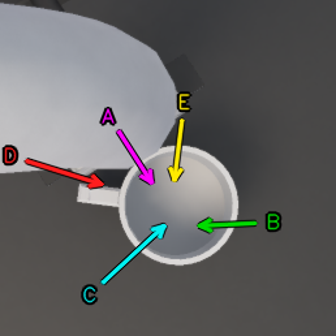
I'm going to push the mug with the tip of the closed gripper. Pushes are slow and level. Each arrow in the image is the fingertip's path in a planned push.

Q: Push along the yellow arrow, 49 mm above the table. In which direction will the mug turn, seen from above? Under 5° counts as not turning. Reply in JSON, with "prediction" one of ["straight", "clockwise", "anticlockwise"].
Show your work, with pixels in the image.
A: The push goes from (182, 120) to (174, 179).
In the image, it goes mostly down.
The center of mass is at (167, 204).
The push's line passes through the center of mass.
Pushing down, through the center of mass, slides it with almost no turn.
Answer: {"prediction": "straight"}
